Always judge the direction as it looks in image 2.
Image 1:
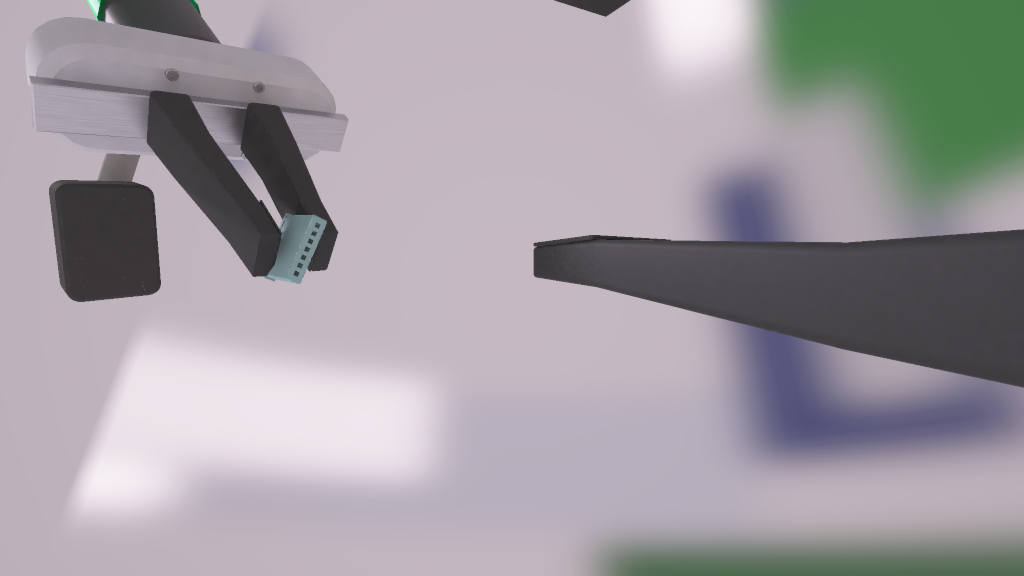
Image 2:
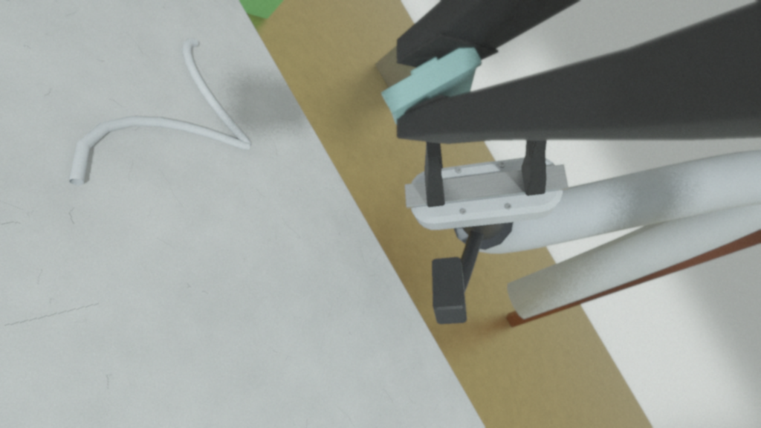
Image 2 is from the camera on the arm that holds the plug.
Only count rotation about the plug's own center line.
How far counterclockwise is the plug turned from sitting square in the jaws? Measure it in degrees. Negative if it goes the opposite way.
28
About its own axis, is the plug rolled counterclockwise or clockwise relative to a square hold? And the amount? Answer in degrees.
28° counterclockwise
